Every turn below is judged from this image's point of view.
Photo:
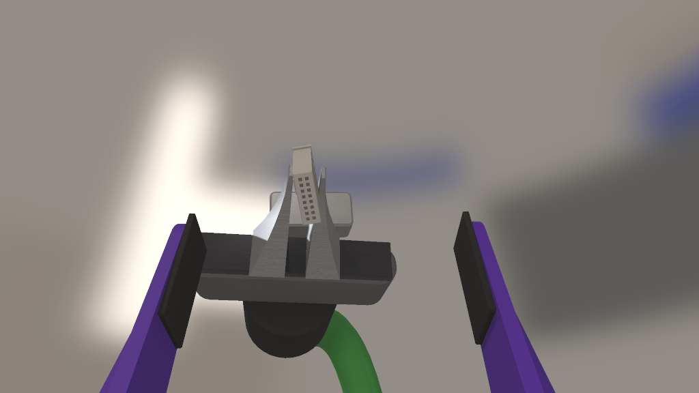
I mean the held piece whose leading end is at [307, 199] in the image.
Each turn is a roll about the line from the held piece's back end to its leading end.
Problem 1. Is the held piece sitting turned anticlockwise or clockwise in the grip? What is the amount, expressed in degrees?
14 degrees anticlockwise
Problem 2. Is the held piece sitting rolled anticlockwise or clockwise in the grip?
anticlockwise
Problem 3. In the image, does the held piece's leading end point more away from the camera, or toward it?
toward
